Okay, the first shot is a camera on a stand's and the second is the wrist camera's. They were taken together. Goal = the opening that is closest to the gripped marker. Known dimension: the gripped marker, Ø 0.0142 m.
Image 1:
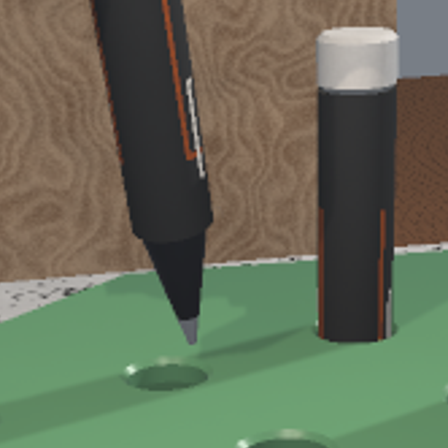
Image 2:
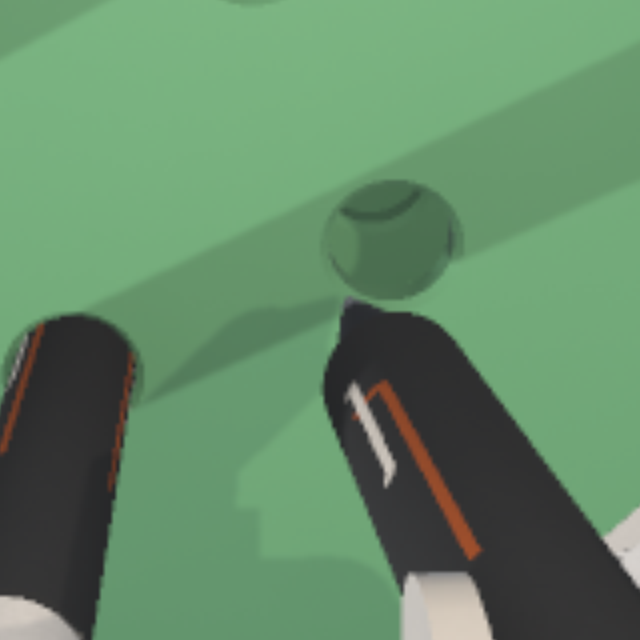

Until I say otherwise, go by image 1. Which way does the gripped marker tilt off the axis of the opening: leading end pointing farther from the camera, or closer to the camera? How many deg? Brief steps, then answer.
If it were straight, the gripped marker would be seen about 70° from end-on
It's seen about 61° from end-on
Its back end leans 70 - 61 = 9° closer to the camera, so its leading end points farther from the camera
So: farther, 9 degrees
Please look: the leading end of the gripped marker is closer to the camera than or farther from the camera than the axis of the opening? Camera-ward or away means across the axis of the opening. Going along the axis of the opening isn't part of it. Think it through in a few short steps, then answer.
Image 1: leading end at (192, 343), opening at (166, 373)
Image 2: leading end at (349, 302), opening at (392, 247)
Let g be the gap along the axis, d the offset away from image 1's camera, and s the offset to the right in image 1
s ≈ 4.9 mm
In image 1 it looks 5.2 mm out along the axis: 0.93 g + 0.36 d = 5.2
In image 2 it looks 4.8 mm out along the axis: 0.44 g + 0.85 d - 0.28 s = 4.8
Solving: g = 3.5 mm, d = 5.5 mm
So: farther
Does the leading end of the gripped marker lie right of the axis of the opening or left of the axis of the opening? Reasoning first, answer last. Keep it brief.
Leading end at (192, 343), opening at (166, 373)
Gap along the axis ≈ 3.5 mm
Pushed straight in, it lands at (193, 361)
Its miss has a component of 27.0 px right
Scale that way ≈ 5.51 px/mm
Offset = 27.0 / 5.51 = 4.9 mm
So: right
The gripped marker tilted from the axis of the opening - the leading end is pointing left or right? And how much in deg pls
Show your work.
Leading end at (192, 343)
50 mm back along its center line: (146, 65)
If it were straight, that would be at (177, 50)
The difference has a component of 31.1 px left
At about 6.19 px/mm, that's 31.1 / 6.19 = 5.0 mm
Its back end leans asin(5.0 / 50) = 6° that way, so its leading end points right
So: right, 6 degrees
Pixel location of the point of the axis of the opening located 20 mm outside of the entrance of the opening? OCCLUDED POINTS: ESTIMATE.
(160, 263)
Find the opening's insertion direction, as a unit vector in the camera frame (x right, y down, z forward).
[0.04, 0.87, 0.49]
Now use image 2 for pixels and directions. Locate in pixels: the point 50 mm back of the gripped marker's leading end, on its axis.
(476, 528)
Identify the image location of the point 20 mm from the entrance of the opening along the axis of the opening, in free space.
(415, 335)
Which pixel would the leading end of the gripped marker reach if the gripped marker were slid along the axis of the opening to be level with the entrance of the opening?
(346, 288)
